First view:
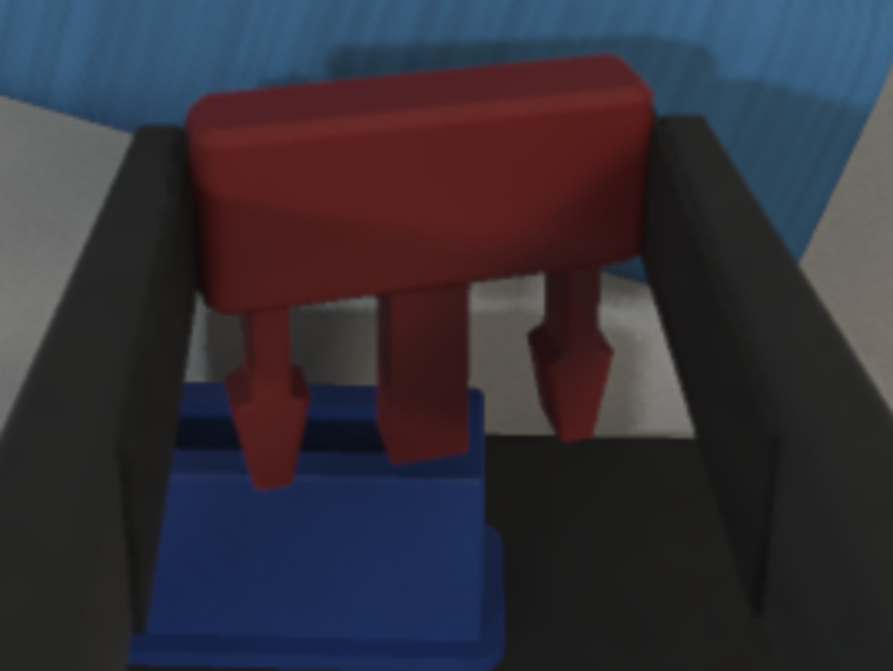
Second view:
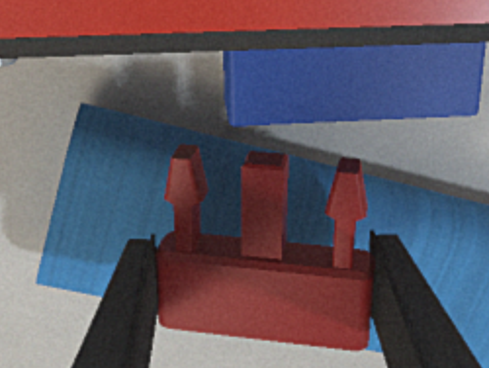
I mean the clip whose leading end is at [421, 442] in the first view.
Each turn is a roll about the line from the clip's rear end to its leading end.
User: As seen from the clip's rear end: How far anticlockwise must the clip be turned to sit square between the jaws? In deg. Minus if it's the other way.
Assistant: -12.0
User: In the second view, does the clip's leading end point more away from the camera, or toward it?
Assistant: Toward
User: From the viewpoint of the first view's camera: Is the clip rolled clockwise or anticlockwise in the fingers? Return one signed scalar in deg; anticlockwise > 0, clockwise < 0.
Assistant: 12.0
